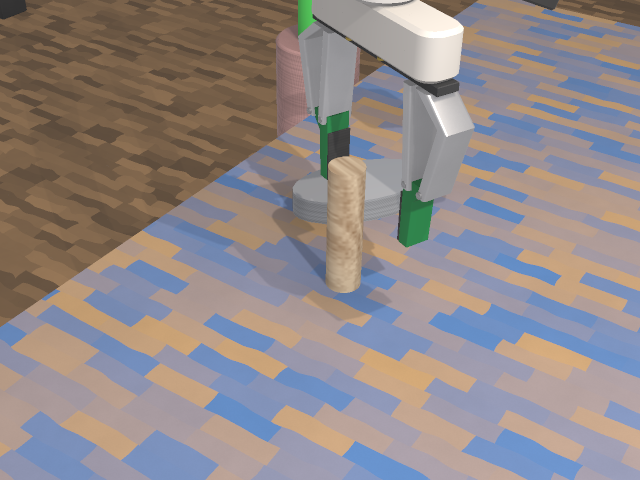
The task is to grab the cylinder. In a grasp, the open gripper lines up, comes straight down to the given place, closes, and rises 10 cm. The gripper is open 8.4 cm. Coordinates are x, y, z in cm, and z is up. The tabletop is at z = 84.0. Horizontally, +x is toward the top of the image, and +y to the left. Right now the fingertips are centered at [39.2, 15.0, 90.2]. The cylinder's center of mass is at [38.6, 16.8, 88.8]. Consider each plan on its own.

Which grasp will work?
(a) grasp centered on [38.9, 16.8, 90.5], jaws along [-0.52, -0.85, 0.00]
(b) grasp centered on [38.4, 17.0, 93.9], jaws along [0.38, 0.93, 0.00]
(a)

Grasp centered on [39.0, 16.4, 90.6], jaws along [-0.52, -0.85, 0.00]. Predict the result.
It's held firmly, and lifts cleanly.

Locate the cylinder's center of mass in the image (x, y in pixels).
[345, 226]
